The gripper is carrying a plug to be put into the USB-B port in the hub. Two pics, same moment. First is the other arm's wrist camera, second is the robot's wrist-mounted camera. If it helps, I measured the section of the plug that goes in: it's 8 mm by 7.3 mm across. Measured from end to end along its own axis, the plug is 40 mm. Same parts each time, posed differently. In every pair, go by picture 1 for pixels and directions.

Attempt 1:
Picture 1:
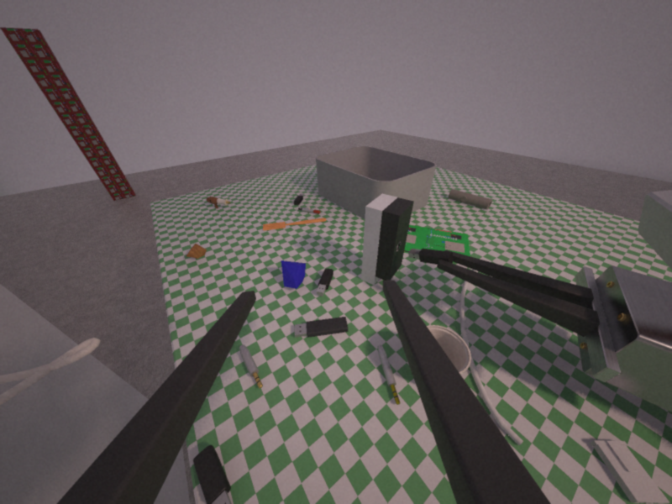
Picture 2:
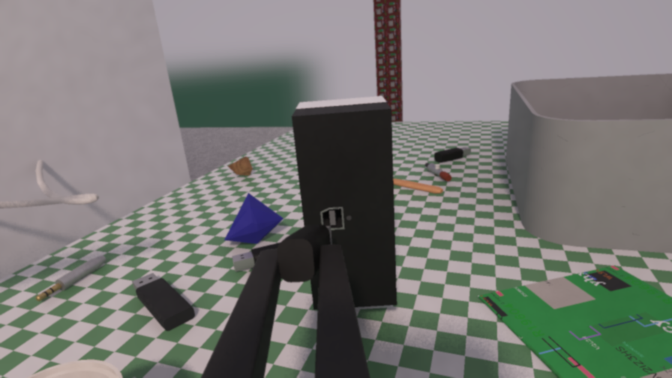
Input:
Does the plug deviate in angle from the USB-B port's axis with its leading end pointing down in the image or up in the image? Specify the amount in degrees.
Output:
10 degrees down

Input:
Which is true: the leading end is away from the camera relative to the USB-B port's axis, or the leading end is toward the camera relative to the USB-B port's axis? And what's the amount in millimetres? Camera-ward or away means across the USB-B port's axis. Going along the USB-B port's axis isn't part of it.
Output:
3 mm toward

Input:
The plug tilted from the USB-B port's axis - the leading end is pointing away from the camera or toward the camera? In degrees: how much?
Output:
16 degrees away

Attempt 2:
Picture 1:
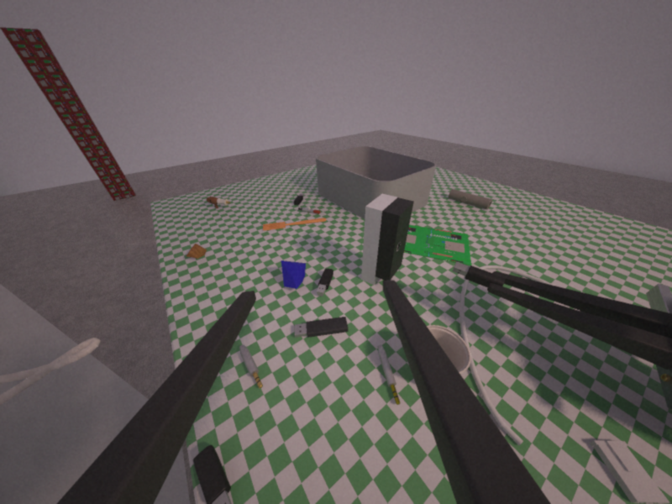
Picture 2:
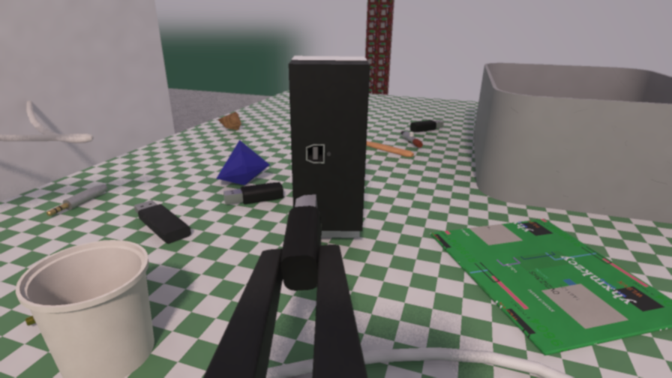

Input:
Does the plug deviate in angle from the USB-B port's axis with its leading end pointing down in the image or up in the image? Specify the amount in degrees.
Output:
2 degrees up

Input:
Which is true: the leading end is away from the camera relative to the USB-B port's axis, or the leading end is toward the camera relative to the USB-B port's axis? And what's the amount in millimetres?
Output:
1 mm toward

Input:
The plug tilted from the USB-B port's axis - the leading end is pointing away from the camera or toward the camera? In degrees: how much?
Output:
2 degrees toward
